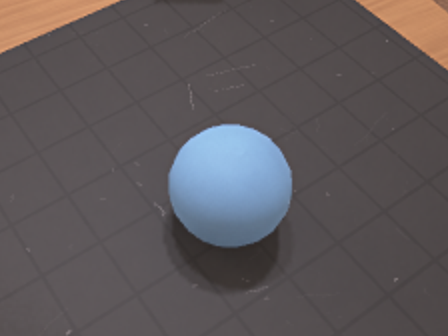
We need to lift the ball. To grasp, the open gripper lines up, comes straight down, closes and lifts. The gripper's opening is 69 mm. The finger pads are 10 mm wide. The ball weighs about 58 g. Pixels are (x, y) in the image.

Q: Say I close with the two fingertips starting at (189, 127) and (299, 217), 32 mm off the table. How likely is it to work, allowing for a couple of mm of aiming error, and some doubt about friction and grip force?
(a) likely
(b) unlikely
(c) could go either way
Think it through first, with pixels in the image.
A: Way in: clear.
The fingers overlap it by 25 mm from their tips.
Width at the pads: 54 mm
Once gripped, the pads press on it about 15° from head-on.
Weight: about 58 g
Center of mass: (229, 185), 9 mm horizontally from the middle of where it's gripped
The pads can hold that.
Answer: a
